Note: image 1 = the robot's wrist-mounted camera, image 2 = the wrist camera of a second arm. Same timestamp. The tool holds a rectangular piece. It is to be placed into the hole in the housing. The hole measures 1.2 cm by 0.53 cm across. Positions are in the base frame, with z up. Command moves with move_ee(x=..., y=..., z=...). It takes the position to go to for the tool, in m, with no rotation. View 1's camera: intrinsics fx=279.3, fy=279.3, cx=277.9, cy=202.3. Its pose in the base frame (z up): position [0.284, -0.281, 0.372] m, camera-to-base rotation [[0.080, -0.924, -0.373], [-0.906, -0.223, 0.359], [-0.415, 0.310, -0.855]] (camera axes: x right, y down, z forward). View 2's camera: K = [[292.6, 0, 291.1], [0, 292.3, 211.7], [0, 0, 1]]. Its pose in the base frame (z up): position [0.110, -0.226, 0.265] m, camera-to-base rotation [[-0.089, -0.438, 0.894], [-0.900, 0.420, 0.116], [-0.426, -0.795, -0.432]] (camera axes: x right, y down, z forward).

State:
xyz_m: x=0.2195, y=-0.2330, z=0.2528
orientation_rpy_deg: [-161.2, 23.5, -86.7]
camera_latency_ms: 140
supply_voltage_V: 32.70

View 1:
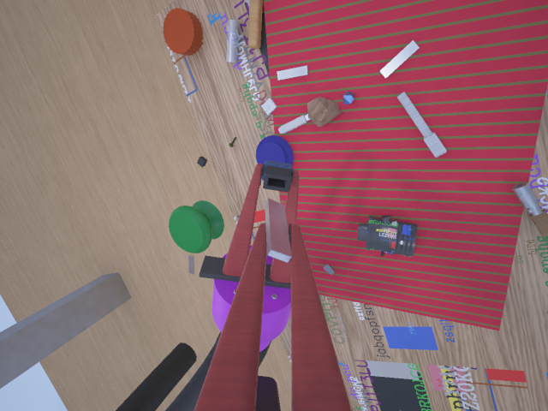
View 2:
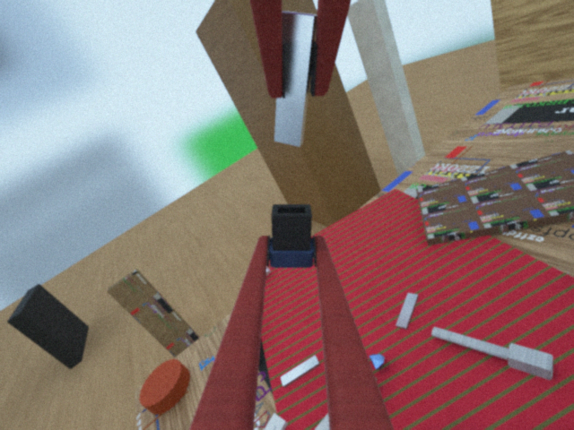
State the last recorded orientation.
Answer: [-161.2, 23.5, -86.7]
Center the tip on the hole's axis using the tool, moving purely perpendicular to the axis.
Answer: move_ee(x=0.2207, y=-0.2342, z=0.2523)
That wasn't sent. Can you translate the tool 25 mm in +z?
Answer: move_ee(x=0.2195, y=-0.2330, z=0.2778)
